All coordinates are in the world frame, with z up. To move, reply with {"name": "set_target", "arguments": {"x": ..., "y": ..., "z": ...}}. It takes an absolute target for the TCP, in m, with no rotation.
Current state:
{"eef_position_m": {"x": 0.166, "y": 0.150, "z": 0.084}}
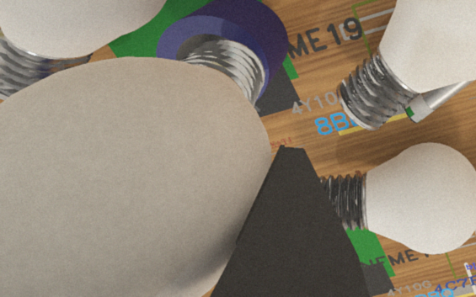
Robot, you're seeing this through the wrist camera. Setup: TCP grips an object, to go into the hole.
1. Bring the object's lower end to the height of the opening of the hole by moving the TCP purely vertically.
{"name": "set_target", "arguments": {"x": 0.166, "y": 0.150, "z": 0.073}}
